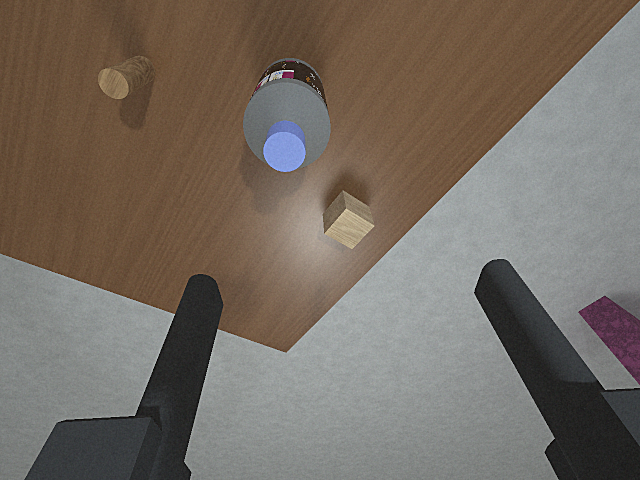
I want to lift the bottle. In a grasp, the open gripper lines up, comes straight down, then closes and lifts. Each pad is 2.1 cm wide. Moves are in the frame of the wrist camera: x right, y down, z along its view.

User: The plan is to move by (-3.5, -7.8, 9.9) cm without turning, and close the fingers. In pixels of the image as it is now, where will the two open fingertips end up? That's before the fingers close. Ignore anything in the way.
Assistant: (213, 152) and (355, 146)

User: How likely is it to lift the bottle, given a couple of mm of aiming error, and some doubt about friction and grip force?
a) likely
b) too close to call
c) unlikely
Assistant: b
